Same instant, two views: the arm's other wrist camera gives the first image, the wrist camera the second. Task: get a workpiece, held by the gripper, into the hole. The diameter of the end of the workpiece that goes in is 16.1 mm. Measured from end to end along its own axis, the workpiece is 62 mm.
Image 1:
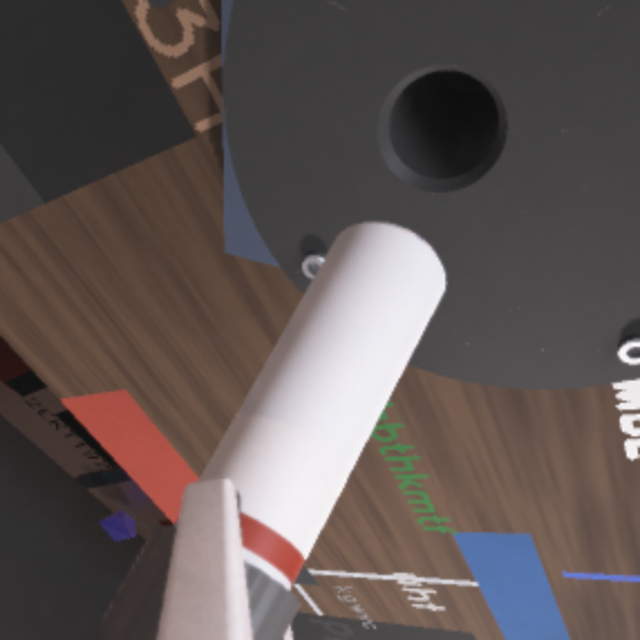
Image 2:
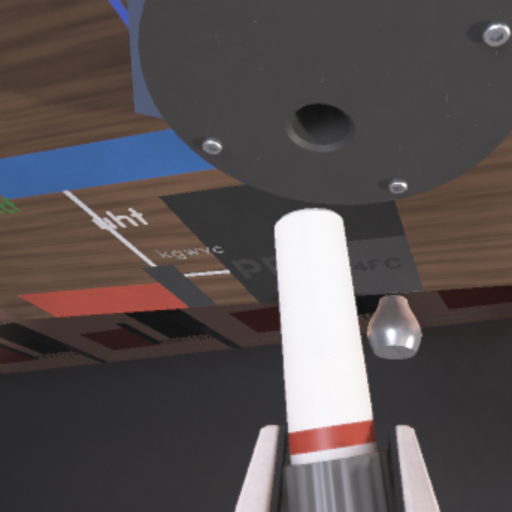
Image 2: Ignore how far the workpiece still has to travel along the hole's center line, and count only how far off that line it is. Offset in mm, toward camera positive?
1.2 mm
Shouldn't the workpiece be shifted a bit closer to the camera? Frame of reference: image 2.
No
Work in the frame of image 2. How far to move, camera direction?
1.2 mm away from the camera.
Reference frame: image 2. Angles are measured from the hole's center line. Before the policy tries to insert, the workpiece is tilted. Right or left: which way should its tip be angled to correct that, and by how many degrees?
Right, 11.6 degrees
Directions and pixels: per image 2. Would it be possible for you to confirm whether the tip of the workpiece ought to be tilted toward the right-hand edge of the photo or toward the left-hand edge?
It ought to be tilted toward the right-hand edge.
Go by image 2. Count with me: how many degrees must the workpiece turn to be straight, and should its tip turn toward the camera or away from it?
8.8 degrees, away from the camera.
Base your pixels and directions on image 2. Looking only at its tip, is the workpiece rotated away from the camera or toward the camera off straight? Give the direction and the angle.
Toward the camera, 8.8°
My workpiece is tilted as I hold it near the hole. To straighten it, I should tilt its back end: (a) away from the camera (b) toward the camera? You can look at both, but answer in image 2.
b
